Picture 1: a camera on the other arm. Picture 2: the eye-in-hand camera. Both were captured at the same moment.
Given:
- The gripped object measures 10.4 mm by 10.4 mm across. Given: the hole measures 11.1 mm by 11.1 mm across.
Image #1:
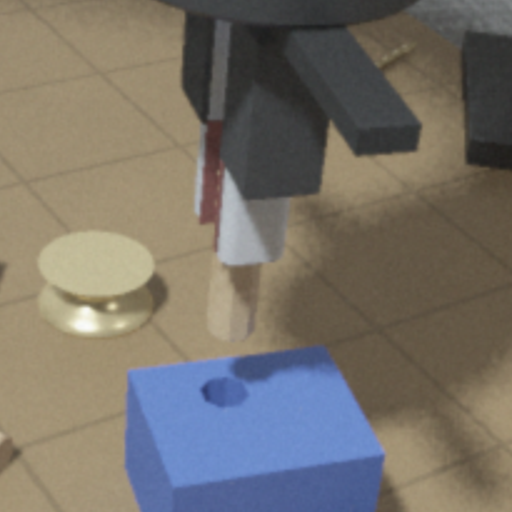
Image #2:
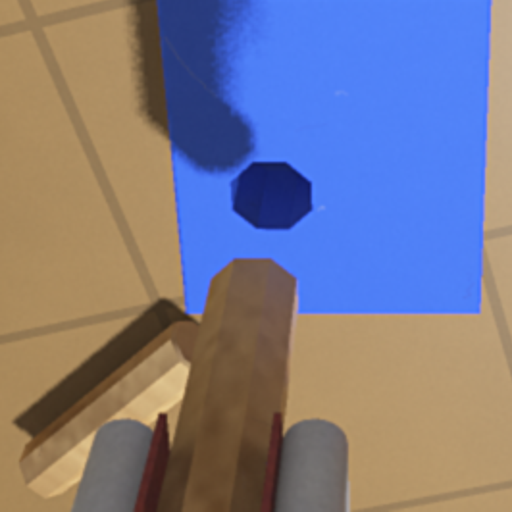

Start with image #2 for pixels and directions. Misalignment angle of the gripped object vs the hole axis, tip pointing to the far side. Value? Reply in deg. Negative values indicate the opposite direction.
0
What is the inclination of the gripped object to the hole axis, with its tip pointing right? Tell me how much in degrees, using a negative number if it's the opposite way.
0
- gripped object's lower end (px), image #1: [230, 329]
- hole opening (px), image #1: [224, 392]
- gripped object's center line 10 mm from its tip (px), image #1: [233, 294]
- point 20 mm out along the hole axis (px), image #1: [230, 326]
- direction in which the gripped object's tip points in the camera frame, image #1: [-0.12, 0.77, 0.63]
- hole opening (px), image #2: [271, 196]
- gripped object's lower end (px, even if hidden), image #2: [255, 289]
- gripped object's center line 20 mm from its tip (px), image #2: [233, 415]
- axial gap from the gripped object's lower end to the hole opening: 19.1 mm
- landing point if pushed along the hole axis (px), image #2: [271, 196]
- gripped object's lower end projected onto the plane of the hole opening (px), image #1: [224, 392]
